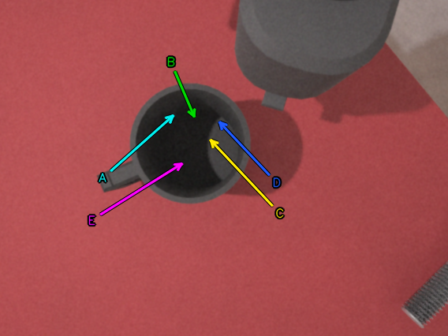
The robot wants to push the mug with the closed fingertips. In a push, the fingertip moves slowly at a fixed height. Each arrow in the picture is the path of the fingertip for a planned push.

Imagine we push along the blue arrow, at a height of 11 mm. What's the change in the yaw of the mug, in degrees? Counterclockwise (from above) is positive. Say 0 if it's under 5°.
34
